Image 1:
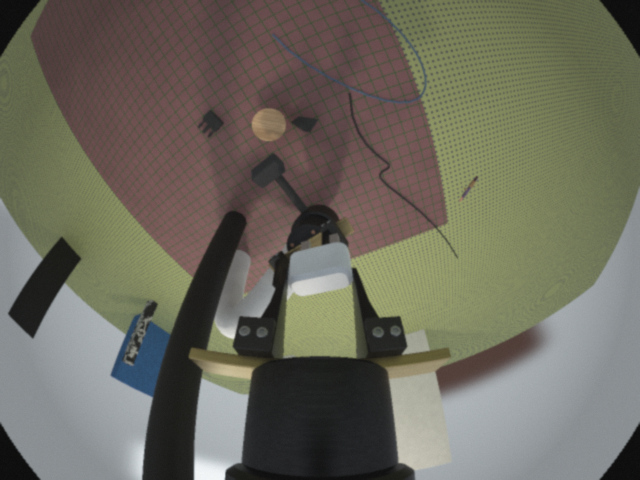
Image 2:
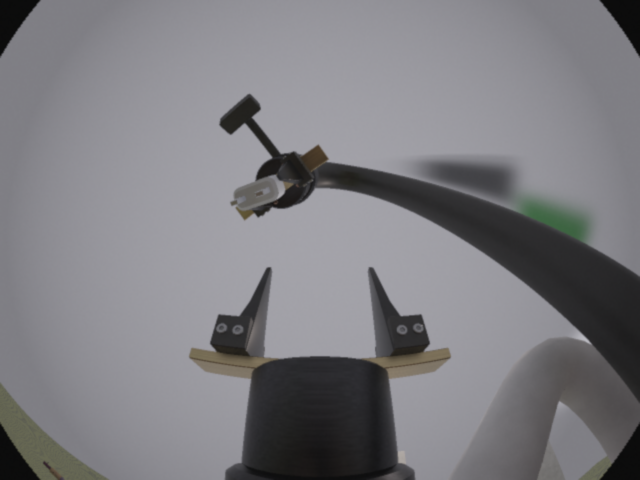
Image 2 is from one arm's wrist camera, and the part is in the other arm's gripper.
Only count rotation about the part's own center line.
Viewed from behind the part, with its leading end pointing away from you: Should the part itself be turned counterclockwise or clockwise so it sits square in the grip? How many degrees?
18 degrees clockwise

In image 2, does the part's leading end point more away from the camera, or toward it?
Toward

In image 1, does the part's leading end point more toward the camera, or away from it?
Away

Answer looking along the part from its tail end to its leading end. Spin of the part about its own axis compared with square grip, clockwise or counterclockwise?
Counterclockwise
